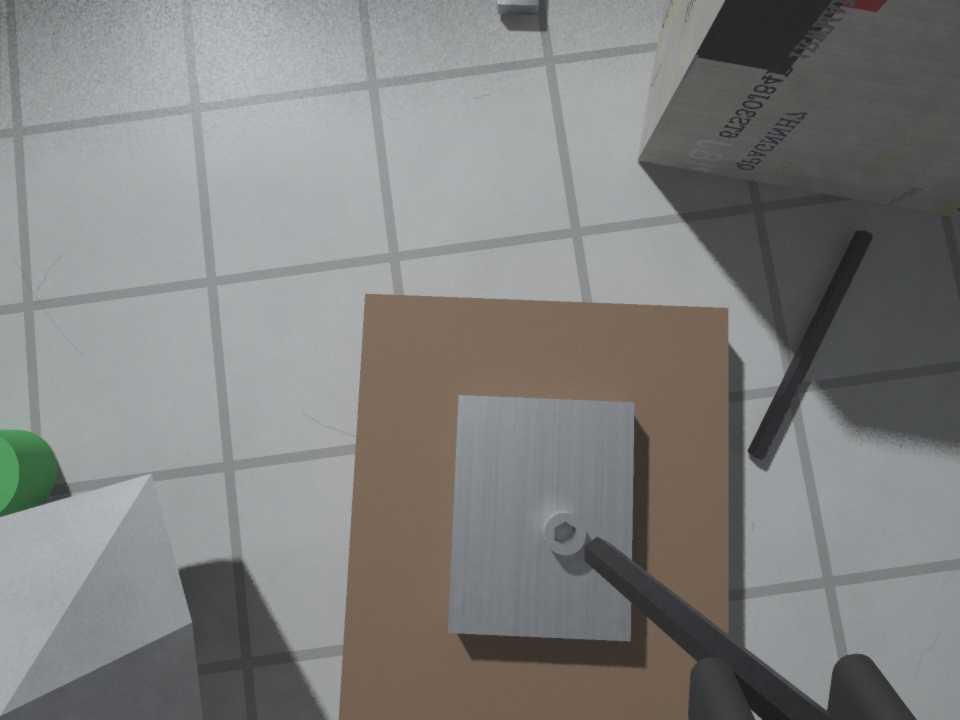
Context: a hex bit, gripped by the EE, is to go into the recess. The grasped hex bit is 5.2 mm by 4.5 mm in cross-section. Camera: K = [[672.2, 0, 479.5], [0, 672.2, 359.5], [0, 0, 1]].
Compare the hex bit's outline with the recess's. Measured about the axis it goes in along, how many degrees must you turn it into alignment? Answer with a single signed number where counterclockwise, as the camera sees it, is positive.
-4 degrees
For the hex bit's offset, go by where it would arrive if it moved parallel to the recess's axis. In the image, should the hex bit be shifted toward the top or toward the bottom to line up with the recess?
Toward the bottom
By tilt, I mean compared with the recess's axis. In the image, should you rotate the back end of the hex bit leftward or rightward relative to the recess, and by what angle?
Leftward, 17°
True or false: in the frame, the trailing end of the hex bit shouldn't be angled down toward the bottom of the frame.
True
